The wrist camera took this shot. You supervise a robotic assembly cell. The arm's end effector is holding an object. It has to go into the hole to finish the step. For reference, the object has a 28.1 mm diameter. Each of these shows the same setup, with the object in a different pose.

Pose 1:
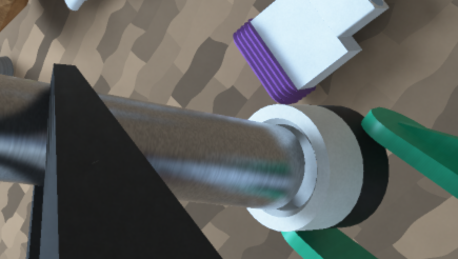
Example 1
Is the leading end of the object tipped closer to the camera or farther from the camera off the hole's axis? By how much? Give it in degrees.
Farther, 5 degrees

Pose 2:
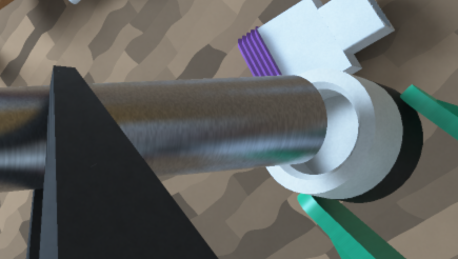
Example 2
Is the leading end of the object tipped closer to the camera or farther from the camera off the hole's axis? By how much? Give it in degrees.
Closer, 5 degrees

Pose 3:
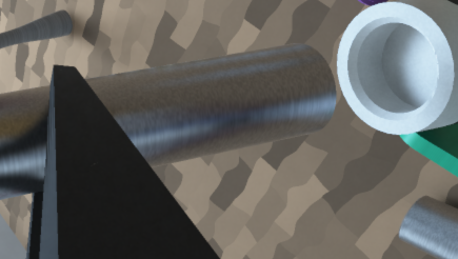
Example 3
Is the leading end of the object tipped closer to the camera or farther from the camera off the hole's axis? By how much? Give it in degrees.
0 degrees

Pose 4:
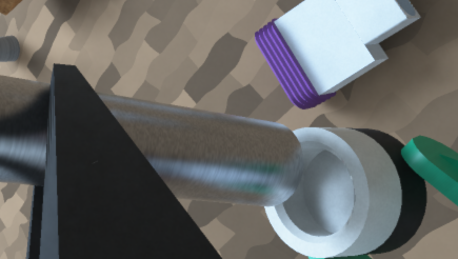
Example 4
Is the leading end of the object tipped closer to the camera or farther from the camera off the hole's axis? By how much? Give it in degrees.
Farther, 5 degrees

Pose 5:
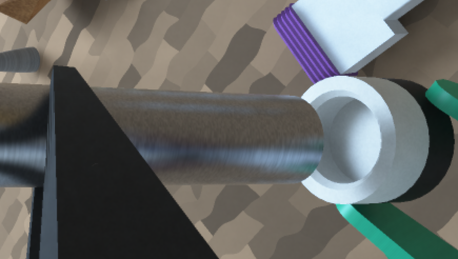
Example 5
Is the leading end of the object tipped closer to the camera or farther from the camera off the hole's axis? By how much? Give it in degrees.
0 degrees

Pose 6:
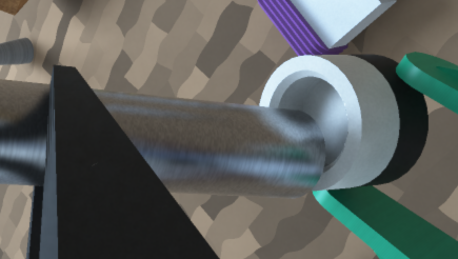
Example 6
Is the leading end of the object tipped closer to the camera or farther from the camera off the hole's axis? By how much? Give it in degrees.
Farther, 2 degrees

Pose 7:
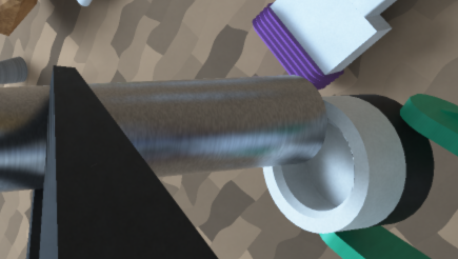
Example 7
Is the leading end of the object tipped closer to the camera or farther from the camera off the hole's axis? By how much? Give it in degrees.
0 degrees

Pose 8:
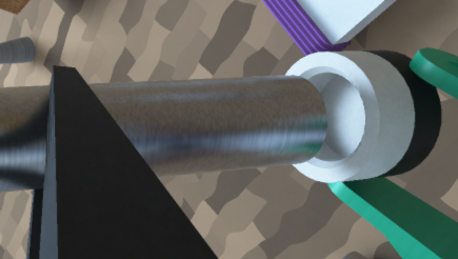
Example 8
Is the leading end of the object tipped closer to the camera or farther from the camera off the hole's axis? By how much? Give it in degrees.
0 degrees
